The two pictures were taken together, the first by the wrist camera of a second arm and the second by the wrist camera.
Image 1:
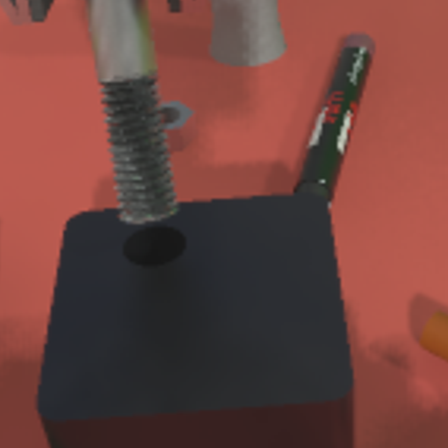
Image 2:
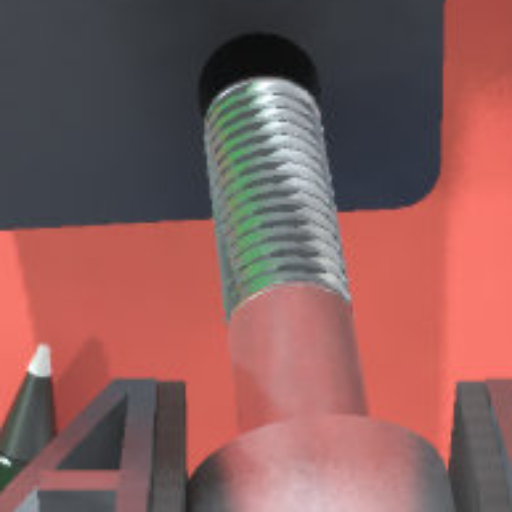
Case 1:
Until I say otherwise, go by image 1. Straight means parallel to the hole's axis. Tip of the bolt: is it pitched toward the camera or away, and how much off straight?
Toward, 21.4°
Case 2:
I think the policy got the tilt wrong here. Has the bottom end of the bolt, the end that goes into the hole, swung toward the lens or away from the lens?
toward
